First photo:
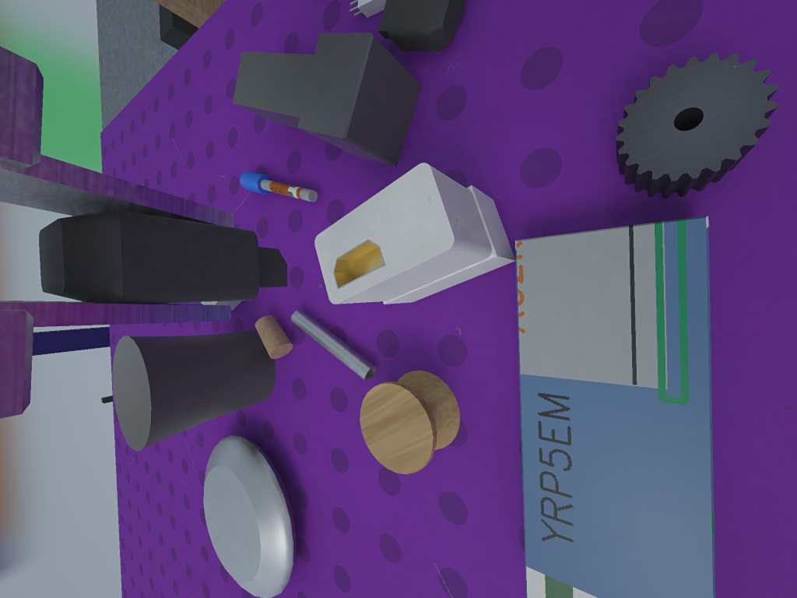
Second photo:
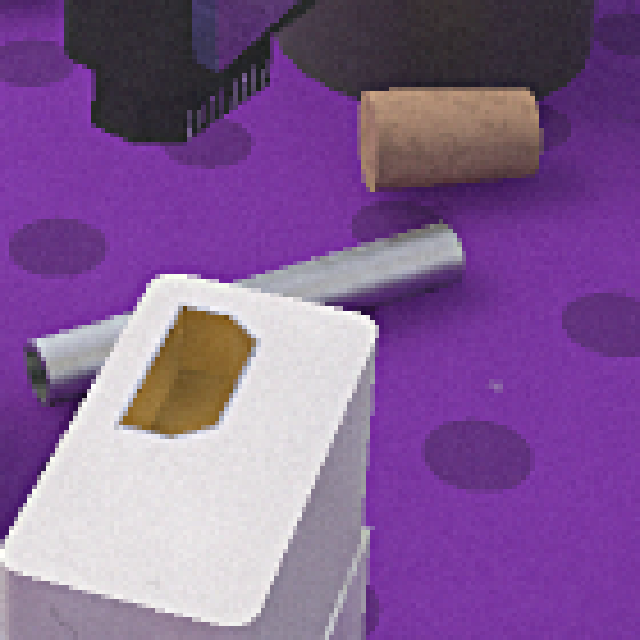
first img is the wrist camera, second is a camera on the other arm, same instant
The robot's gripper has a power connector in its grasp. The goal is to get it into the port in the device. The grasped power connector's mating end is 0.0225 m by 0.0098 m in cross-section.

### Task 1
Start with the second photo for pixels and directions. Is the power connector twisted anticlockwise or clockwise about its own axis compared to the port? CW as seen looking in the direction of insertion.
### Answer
Clockwise
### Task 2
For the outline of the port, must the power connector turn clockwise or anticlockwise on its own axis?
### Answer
Anticlockwise
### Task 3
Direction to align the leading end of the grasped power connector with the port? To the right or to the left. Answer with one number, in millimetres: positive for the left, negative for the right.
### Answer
-1
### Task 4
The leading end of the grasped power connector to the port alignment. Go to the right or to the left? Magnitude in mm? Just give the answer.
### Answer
Right, 1 mm
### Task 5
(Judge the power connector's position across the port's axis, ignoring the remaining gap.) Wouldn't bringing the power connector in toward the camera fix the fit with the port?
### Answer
Yes
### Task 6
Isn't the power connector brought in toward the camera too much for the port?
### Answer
No
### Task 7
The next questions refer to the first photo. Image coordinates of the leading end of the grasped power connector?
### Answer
(262, 269)
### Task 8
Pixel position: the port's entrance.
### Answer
(356, 263)
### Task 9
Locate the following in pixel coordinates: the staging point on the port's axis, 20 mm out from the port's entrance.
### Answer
(311, 259)
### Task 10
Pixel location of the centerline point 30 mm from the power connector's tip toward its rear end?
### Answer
(121, 262)
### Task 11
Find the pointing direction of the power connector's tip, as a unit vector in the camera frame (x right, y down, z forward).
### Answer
[0.58, -0.04, 0.81]
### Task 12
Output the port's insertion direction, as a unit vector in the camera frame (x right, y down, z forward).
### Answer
[0.58, -0.04, 0.81]
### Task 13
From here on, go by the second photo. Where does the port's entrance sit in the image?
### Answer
(194, 373)
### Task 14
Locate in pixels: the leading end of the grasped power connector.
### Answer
(191, 99)
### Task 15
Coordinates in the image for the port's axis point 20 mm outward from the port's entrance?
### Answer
(199, 232)
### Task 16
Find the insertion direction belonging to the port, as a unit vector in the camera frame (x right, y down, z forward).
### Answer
[-0.02, 0.86, 0.51]
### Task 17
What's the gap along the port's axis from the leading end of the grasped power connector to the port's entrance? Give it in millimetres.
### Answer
35 mm
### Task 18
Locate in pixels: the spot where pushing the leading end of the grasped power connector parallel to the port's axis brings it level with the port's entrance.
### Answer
(183, 350)
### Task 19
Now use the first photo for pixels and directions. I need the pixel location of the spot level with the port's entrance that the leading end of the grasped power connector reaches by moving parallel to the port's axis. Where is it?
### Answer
(350, 273)
